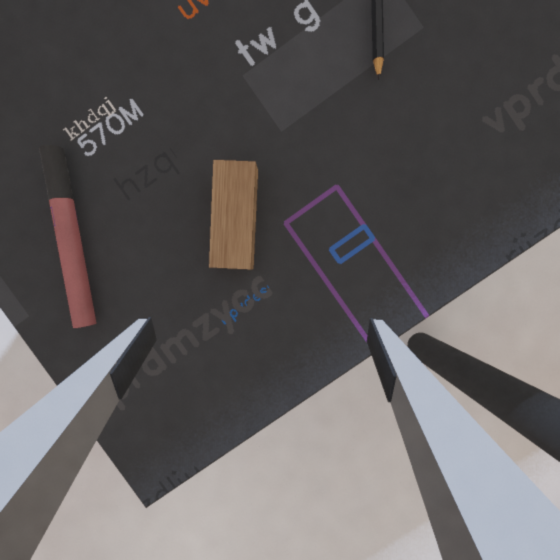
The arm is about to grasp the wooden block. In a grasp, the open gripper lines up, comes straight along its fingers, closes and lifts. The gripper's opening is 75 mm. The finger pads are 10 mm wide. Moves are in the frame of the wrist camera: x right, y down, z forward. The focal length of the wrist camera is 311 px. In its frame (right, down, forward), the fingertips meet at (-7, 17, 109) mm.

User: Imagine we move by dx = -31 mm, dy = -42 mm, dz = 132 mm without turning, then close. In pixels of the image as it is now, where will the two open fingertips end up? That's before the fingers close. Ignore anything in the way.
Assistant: (182, 248) and (279, 247)

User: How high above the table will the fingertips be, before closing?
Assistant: 9 mm

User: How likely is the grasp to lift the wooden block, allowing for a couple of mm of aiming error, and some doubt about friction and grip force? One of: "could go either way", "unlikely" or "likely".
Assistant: likely
